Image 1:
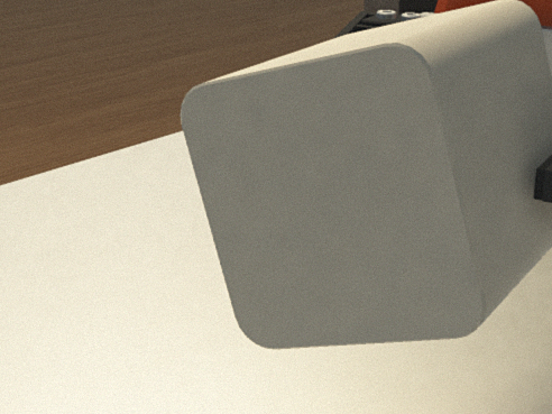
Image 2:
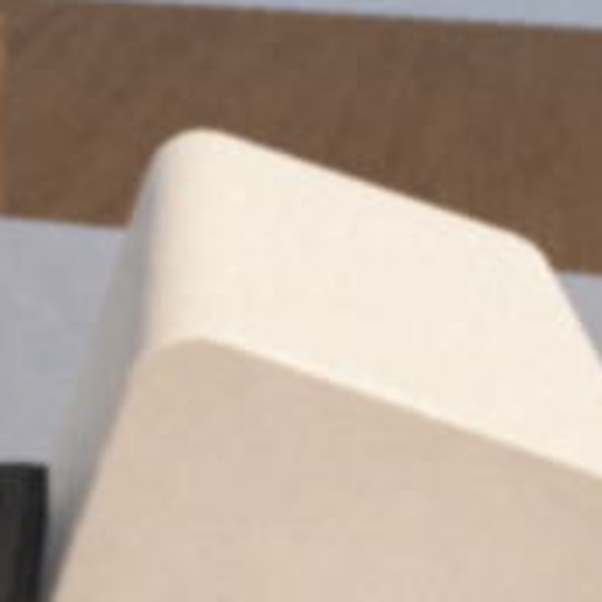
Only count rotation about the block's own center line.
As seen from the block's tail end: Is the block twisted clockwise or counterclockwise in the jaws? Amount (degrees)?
clockwise, 18 degrees
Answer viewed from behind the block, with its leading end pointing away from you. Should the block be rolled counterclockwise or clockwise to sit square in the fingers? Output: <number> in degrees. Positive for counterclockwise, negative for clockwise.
18
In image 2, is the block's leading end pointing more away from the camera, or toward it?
away
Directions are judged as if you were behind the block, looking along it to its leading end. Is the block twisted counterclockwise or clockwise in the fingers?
clockwise
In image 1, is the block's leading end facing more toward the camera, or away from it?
toward
